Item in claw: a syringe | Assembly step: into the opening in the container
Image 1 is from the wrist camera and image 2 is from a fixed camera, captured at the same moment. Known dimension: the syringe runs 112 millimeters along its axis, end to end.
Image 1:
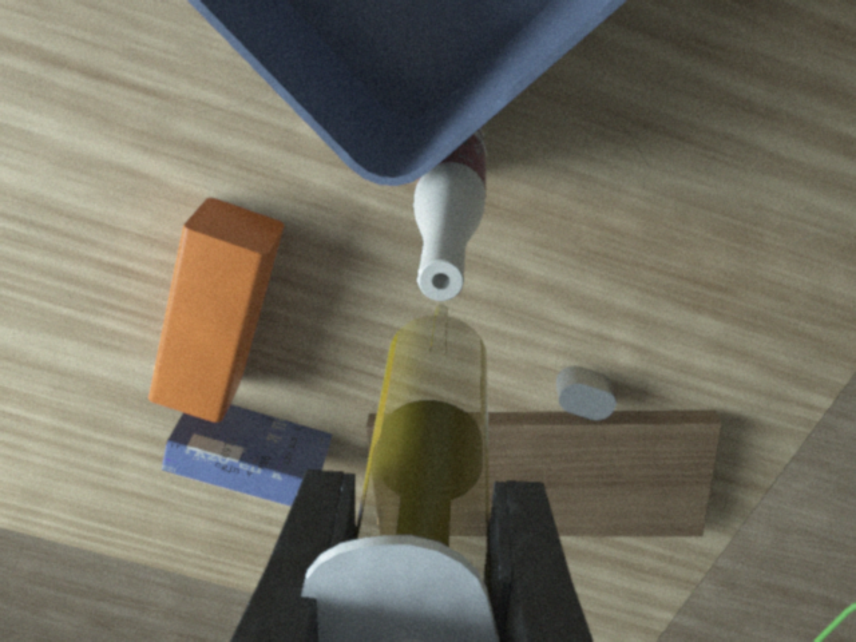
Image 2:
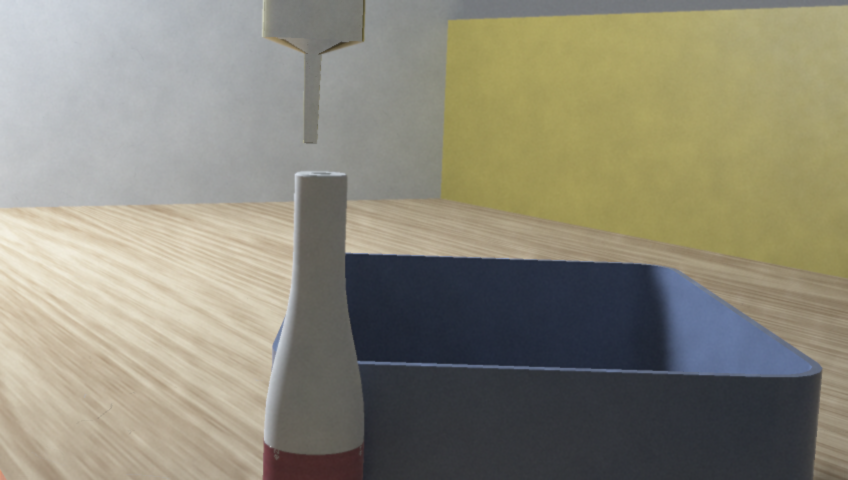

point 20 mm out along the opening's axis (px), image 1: [436, 321]
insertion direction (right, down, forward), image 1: [0.06, -0.51, 0.86]
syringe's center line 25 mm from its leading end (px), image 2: [313, 24]
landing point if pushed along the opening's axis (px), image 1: [443, 296]
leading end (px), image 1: [441, 309]
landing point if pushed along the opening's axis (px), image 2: [309, 174]

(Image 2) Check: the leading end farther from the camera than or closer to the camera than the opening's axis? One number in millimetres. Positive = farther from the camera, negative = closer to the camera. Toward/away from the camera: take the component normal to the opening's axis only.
-3.4

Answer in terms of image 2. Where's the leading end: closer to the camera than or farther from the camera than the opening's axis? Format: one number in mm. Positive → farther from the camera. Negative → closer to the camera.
-3.4
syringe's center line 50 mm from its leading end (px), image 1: [430, 438]
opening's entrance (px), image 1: [440, 281]
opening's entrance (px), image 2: [321, 173]
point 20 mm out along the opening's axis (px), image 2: [324, 80]
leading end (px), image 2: [310, 143]

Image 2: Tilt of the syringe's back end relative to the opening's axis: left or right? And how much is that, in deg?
0°

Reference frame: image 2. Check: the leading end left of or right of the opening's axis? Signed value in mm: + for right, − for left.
-2.6

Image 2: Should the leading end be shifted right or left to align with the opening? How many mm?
right, 2.6 mm

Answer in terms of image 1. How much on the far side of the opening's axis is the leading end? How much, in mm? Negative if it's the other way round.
4.2

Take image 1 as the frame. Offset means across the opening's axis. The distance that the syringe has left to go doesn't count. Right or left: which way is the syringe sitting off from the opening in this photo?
right
